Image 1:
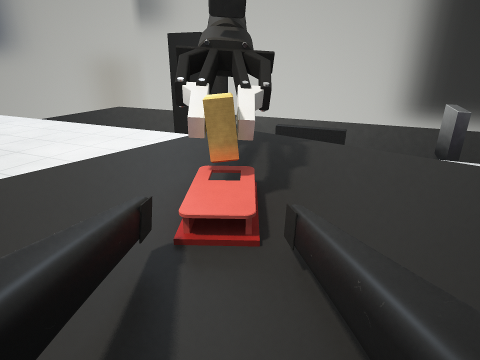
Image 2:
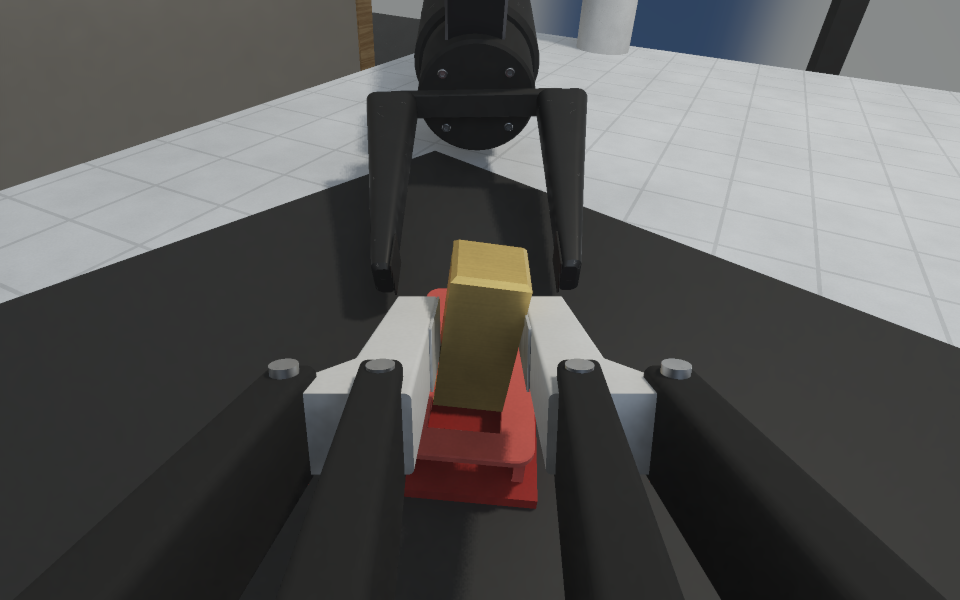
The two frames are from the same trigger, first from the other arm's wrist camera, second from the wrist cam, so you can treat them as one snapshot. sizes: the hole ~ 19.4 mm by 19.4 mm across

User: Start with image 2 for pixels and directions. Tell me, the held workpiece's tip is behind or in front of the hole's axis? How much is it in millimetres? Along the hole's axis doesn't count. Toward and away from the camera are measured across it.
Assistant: 3.6 mm in front
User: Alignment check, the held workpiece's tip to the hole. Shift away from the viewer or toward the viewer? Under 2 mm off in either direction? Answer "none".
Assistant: Away
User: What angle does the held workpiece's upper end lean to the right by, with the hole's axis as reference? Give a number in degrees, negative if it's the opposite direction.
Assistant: 5.5
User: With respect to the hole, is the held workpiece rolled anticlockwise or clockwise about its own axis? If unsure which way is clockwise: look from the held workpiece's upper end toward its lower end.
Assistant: Anticlockwise
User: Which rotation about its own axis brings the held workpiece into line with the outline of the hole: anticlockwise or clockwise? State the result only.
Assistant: Clockwise
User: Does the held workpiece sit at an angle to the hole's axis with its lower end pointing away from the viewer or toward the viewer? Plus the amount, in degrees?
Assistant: 0.3° away
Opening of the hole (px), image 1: (225, 174)
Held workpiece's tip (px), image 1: (225, 158)
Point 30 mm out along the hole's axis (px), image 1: (224, 128)
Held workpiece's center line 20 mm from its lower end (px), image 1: (221, 127)
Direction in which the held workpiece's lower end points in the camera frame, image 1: [0.09, 0.93, 0.35]
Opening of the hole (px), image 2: (466, 402)
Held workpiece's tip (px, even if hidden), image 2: (467, 386)
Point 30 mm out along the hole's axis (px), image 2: (471, 317)
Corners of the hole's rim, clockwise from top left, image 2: (436, 375), (502, 381), (500, 432), (427, 426)
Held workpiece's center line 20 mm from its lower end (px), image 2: (479, 328)
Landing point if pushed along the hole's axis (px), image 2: (466, 412)
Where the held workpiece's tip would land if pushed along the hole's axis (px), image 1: (225, 172)
